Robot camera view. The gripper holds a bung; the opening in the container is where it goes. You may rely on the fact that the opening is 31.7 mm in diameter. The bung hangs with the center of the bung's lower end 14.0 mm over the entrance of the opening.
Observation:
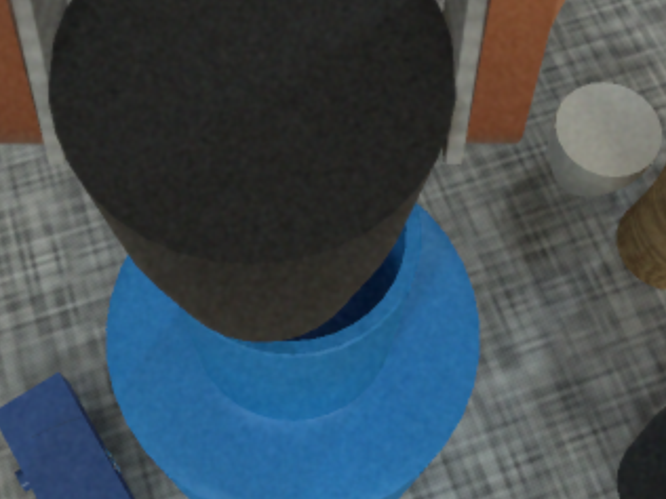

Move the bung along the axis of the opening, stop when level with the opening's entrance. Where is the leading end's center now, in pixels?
[266, 276]
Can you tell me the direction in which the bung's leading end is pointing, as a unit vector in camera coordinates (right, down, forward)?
[-0.01, 0.35, 0.94]
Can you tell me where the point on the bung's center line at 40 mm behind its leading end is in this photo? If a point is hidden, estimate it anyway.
[254, 91]
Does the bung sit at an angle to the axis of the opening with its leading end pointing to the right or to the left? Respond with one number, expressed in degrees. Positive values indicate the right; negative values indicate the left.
-1
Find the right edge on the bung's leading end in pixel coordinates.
[366, 234]
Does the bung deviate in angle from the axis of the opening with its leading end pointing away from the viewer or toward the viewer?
Away
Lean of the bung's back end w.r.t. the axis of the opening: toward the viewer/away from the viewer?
Toward
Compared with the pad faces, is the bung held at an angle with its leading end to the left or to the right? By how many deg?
Left, 1°
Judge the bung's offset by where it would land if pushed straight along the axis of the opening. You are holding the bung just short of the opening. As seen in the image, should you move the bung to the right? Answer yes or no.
Yes
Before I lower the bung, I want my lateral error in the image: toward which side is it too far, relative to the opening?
The left.
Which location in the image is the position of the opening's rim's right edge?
[405, 223]
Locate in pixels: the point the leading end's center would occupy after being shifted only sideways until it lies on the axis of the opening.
[290, 188]
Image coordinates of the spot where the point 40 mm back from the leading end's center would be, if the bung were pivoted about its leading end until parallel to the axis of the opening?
[248, 74]
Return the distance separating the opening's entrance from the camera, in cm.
13.7 cm
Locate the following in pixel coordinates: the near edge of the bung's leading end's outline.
[267, 342]
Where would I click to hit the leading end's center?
[263, 239]
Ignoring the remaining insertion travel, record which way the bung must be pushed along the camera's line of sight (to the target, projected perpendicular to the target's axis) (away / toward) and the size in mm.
Away, 6.6 mm
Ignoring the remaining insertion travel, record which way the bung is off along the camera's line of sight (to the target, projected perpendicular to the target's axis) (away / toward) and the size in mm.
Toward, 6.6 mm
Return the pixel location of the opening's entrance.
[291, 229]
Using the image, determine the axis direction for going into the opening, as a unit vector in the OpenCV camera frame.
[0.00, 0.39, 0.92]
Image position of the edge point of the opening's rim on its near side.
[297, 340]
